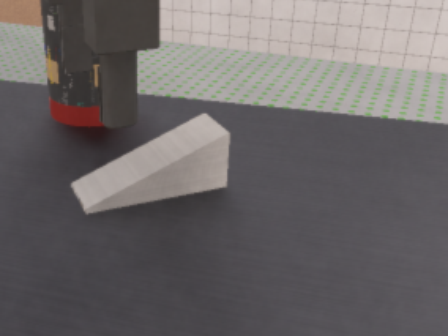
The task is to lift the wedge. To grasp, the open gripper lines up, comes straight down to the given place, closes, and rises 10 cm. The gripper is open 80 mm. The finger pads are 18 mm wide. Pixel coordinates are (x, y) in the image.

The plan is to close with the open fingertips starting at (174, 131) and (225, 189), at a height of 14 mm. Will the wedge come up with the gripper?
Yes
